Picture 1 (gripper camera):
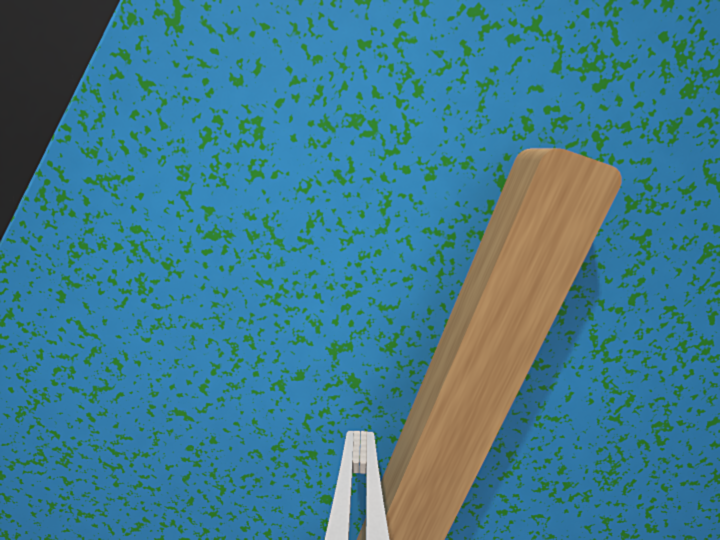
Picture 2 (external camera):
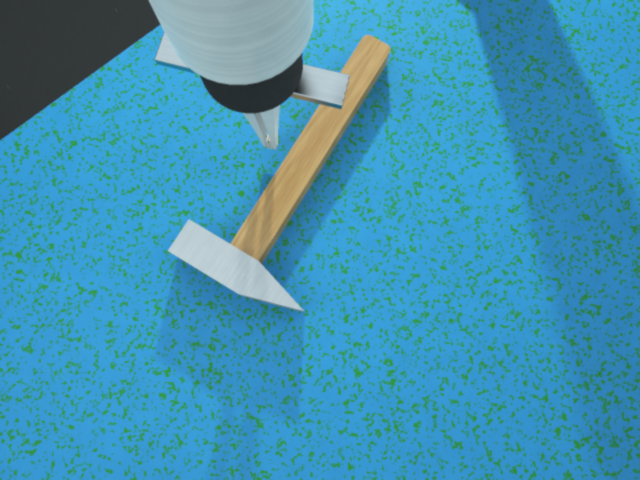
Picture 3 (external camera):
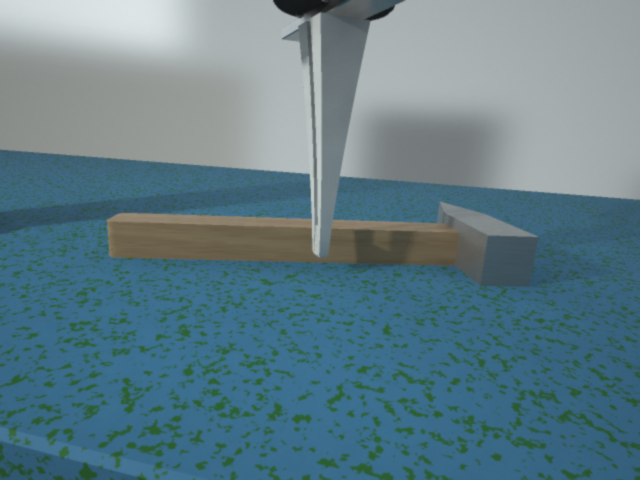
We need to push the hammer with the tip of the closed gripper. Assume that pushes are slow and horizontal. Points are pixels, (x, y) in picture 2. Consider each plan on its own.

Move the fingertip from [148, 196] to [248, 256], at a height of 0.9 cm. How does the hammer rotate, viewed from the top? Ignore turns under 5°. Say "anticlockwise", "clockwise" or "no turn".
no turn

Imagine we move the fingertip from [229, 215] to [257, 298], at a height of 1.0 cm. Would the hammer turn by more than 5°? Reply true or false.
true

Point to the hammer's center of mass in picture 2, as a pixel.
[240, 253]

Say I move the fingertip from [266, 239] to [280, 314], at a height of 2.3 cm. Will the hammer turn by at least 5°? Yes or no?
Yes

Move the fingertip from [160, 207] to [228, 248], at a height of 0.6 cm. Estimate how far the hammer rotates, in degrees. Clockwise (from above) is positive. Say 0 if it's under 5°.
0

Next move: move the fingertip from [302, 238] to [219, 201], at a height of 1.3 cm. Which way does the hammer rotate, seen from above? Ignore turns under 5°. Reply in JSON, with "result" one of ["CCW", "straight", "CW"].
{"result": "CCW"}

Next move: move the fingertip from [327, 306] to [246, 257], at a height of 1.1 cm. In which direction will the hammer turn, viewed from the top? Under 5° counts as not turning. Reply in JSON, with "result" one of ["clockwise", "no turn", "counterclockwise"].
{"result": "no turn"}

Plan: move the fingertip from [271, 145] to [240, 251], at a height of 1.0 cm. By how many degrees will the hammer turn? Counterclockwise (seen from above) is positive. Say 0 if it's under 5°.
-16

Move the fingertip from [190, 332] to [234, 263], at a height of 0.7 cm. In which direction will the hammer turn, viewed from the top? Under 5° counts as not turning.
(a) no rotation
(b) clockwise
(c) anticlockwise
a
